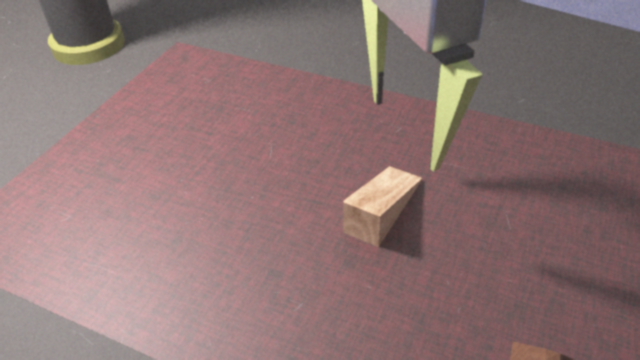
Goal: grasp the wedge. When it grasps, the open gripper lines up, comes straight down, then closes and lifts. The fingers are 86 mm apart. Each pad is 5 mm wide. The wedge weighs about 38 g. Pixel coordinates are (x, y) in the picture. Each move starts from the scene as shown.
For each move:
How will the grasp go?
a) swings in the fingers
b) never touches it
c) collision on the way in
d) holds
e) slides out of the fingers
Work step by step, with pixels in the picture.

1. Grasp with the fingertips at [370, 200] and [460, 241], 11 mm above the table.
Way in: a finger hits the wedge at [369, 190].
Answer: c

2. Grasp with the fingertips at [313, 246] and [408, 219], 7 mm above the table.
Way in: clear.
The fingers overlap it by 31 mm from their tips.
They meet a corner or a slope.
That's too steep for friction to hold.
Answer: e
